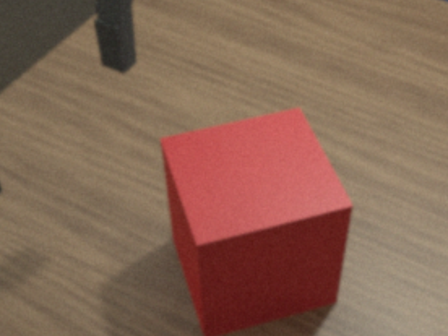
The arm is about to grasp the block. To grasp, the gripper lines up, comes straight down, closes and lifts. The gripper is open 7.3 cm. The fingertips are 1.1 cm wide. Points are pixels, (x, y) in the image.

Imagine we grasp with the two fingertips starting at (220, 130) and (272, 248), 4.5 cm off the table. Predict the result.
A finger hits the block on the way in.
